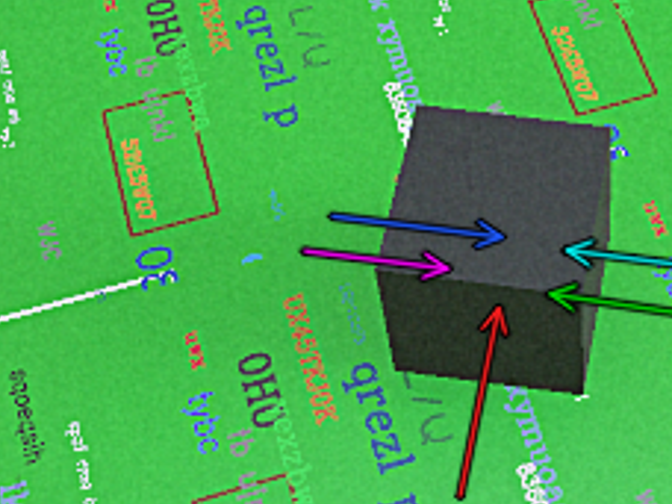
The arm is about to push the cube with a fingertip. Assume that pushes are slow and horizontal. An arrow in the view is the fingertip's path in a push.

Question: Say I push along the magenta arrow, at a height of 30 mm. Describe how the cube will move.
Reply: It slides, and turns counterclockwise by about 15° (seen from above).
